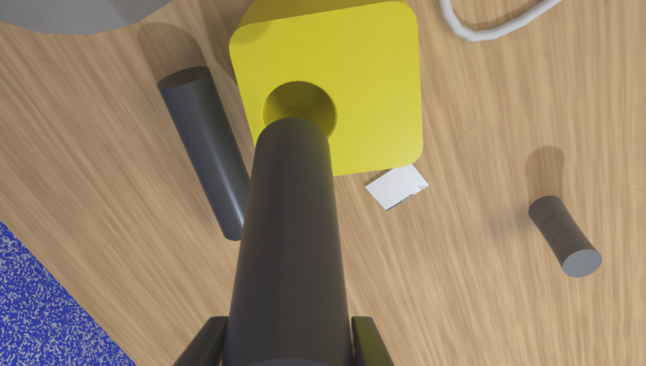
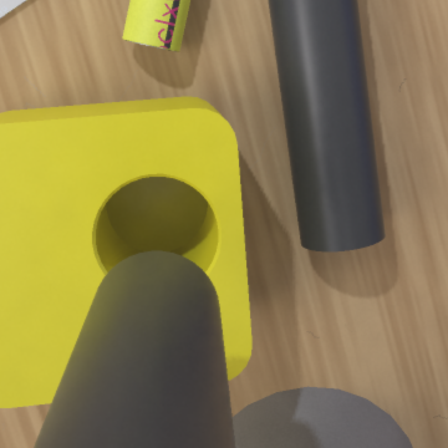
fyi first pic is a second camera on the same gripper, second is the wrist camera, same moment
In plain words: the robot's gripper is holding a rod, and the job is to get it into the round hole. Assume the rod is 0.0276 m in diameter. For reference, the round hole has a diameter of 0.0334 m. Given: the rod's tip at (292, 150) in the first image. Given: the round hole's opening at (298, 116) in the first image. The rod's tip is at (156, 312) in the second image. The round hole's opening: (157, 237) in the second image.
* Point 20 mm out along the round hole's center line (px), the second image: (157, 257)
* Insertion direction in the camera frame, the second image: [-0.10, -0.13, 0.99]
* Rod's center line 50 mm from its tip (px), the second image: (141, 423)
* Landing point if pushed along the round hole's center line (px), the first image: (298, 104)
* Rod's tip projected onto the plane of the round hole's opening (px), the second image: (156, 258)
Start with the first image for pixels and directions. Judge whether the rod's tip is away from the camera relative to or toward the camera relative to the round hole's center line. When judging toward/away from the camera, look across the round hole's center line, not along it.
Toward
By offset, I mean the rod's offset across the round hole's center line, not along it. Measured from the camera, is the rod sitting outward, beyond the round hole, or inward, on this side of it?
Inward
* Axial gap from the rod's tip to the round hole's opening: 43 mm
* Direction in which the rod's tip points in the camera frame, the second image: [-0.05, -0.12, 0.99]
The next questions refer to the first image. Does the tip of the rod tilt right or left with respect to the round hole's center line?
Left
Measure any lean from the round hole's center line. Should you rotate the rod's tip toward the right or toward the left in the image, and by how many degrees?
Toward the right, 3°
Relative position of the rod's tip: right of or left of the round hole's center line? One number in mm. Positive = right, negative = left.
-1
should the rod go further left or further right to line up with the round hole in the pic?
further right
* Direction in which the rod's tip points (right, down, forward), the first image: [-0.05, -0.55, 0.84]
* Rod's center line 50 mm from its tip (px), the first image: (291, 238)
